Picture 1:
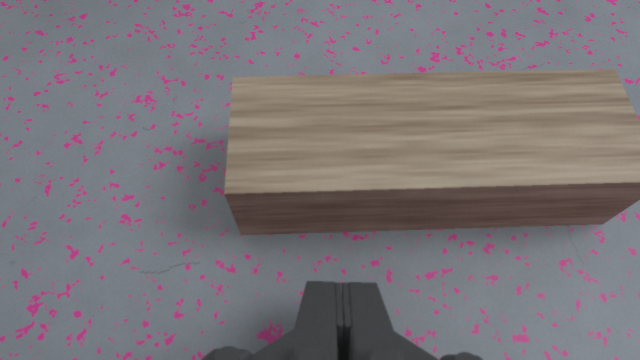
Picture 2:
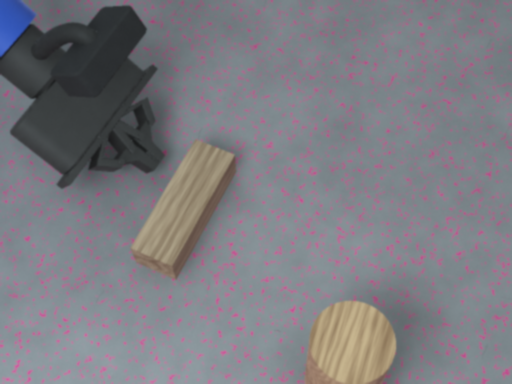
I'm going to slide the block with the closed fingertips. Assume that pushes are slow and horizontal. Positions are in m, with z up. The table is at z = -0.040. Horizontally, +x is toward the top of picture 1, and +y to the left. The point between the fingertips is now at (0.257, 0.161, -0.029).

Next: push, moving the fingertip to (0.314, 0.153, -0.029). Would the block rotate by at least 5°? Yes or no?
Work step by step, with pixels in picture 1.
The push goes from (340, 310) to (361, 119).
In picture 1, it goes mostly up.
The center of mass is at (425, 153). Projected to the push's height, it's at (422, 158).
The push's line passes left of the center of mass.
Pushing up, left of the center of mass, turns it clockwise.
Answer: Yes
